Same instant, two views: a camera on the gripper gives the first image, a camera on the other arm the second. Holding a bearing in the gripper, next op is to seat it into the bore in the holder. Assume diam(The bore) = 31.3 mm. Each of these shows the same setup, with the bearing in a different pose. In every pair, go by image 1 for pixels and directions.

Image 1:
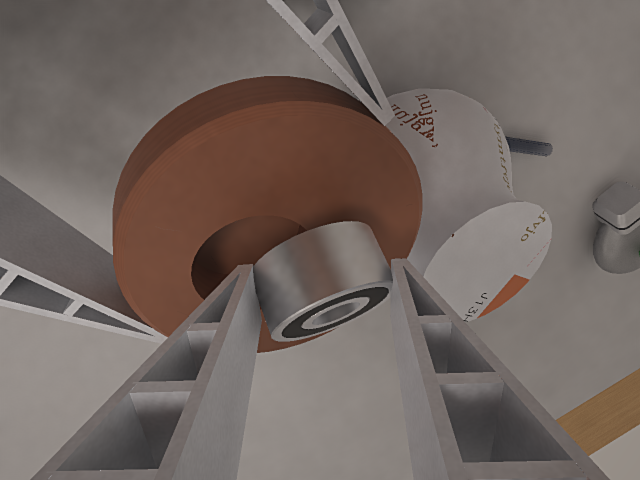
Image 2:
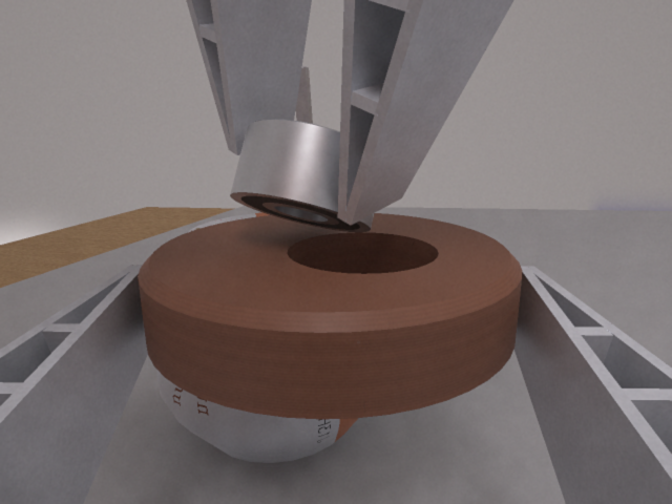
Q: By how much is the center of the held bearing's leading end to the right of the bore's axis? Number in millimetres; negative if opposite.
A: 13

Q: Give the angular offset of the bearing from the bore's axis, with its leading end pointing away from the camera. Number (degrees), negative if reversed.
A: -25

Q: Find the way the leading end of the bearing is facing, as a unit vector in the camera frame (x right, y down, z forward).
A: [-0.37, -0.85, 0.37]

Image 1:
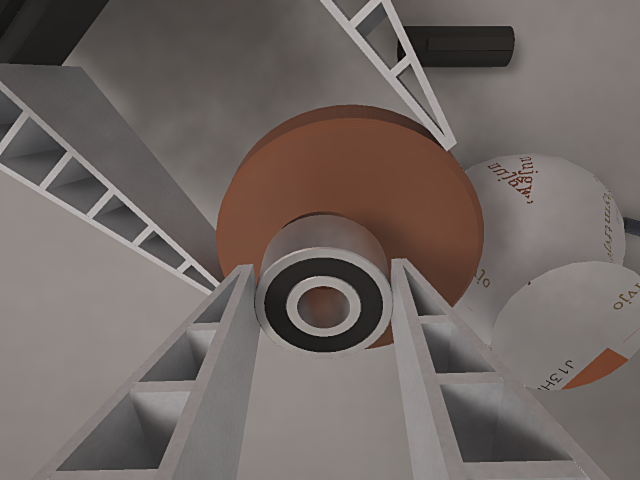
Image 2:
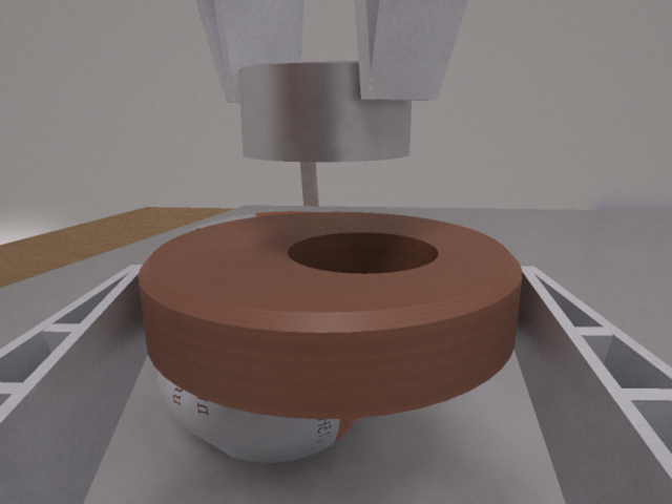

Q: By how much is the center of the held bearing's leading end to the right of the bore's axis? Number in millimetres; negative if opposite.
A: 0

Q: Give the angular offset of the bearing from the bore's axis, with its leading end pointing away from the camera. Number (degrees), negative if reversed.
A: 0

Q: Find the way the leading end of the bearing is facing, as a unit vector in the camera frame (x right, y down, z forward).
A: [0.01, -0.49, 0.87]

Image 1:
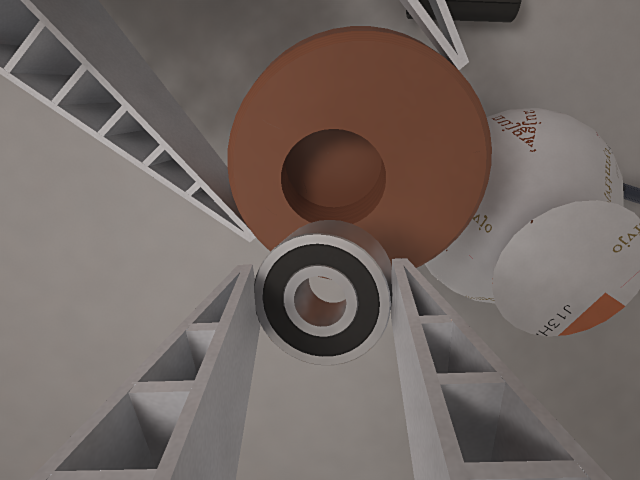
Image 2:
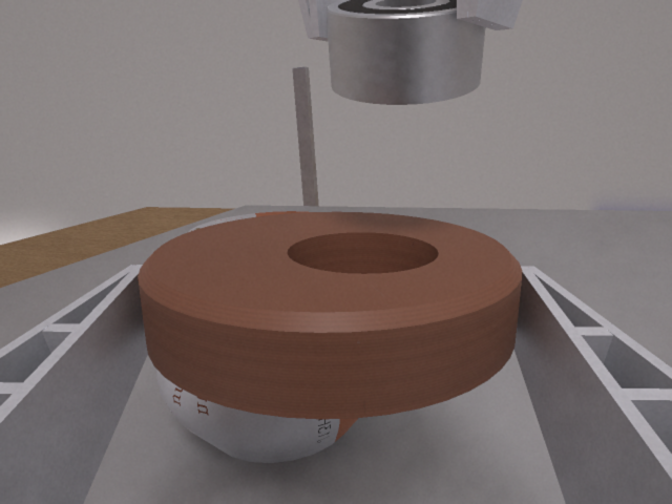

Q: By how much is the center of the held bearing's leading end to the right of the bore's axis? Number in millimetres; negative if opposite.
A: 0

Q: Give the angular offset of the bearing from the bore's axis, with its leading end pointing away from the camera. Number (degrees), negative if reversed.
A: 16

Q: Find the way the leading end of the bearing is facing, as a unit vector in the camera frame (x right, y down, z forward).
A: [0.19, -0.23, 0.96]

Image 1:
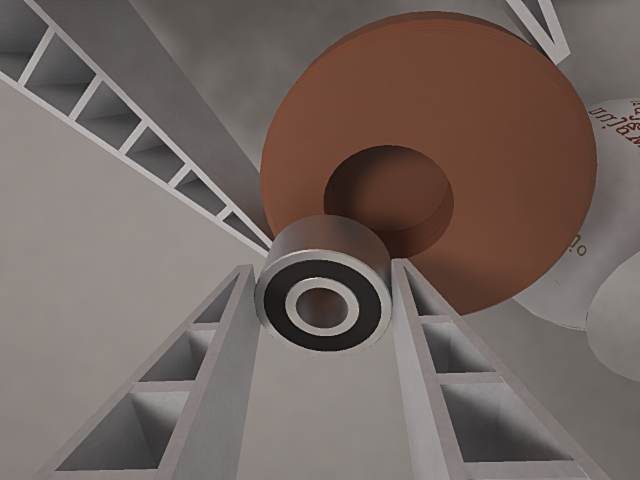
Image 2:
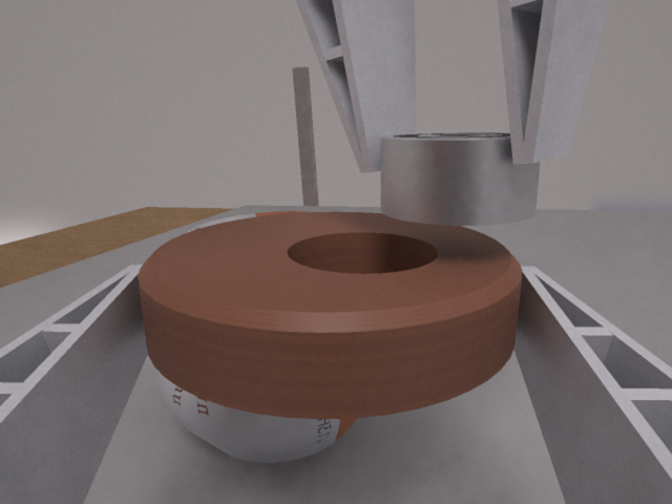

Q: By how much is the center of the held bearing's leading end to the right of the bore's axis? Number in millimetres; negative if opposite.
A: -12

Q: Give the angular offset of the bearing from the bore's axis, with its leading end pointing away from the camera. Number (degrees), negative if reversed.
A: 0

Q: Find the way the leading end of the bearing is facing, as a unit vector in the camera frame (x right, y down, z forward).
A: [0.11, -0.52, 0.84]

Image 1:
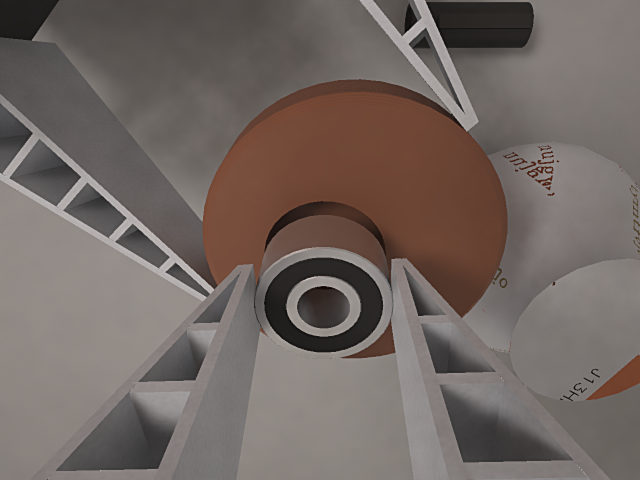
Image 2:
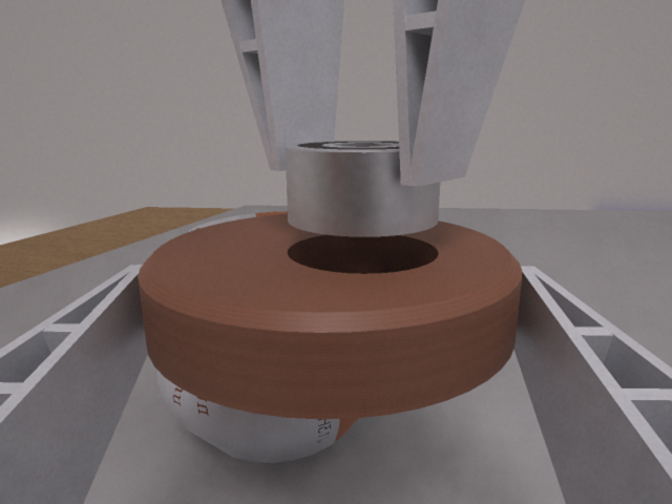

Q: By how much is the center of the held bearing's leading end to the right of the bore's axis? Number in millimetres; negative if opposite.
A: 0

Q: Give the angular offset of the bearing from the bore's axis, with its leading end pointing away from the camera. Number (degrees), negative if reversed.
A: 0

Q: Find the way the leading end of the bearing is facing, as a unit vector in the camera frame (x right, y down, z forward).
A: [0.01, -0.49, 0.87]

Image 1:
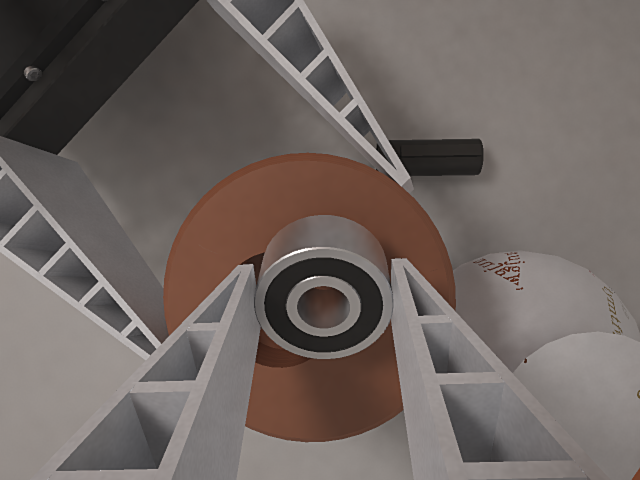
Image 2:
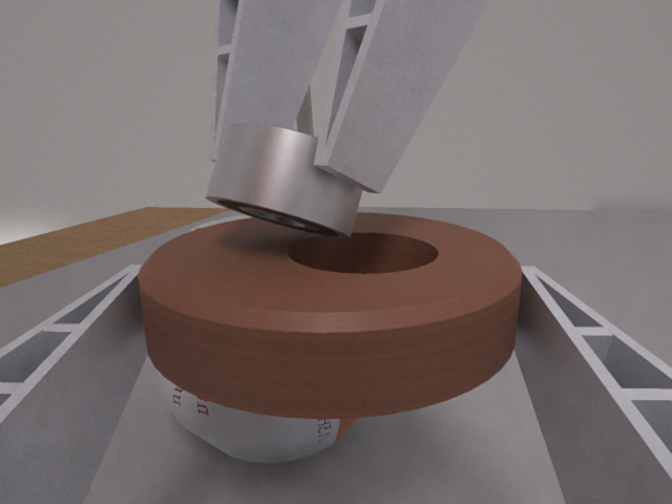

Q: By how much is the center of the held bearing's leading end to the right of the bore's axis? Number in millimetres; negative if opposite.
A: 13

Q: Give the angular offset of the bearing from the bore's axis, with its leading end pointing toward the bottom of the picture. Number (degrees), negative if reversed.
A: -24

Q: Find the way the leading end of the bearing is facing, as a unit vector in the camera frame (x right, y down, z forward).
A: [0.01, -0.49, 0.87]
